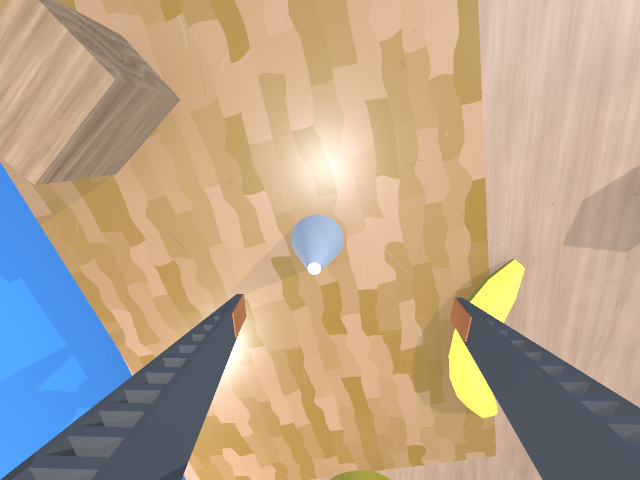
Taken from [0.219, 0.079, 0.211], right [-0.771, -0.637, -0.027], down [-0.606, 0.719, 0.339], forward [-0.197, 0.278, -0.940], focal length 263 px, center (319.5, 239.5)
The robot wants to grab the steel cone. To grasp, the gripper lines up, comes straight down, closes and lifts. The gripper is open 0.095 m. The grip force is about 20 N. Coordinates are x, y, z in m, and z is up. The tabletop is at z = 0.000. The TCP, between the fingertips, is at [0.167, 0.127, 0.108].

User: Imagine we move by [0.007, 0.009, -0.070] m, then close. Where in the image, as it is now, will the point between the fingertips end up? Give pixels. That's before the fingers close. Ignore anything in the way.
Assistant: [324, 252]

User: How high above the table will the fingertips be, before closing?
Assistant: 0.037 m

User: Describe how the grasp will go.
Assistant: It's held firmly, and lifts cleanly.

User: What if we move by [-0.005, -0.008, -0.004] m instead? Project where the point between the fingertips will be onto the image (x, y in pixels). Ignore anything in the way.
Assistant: [365, 296]

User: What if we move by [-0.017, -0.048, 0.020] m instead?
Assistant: [478, 280]

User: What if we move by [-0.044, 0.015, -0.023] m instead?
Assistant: [384, 341]

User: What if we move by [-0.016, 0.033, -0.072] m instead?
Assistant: [328, 292]

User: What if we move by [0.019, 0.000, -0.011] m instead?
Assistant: [316, 272]

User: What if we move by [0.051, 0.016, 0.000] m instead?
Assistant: [236, 265]

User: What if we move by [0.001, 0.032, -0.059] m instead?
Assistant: [310, 288]
